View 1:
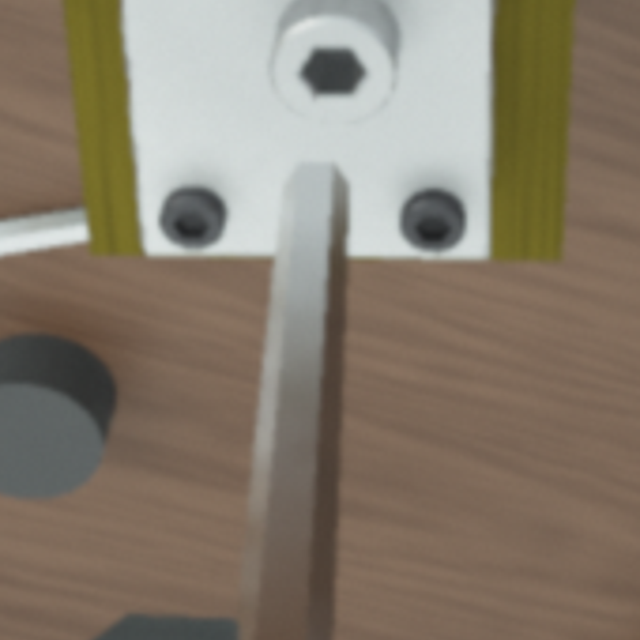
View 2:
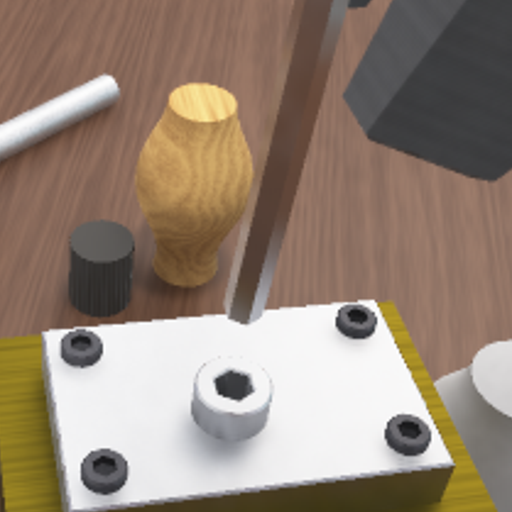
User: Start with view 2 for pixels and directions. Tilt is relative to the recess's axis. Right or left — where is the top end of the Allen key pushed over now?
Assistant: It is pushed over to the right.
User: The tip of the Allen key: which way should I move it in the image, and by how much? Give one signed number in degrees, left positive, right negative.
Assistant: -3°
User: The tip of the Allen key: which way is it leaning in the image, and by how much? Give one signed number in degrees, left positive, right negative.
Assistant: 3°
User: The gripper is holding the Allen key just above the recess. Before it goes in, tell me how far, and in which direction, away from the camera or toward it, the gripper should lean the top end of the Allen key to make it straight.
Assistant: 2 degrees, away from the camera
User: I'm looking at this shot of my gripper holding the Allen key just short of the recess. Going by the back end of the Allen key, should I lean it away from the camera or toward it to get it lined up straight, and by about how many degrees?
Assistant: Away from the camera, 2°
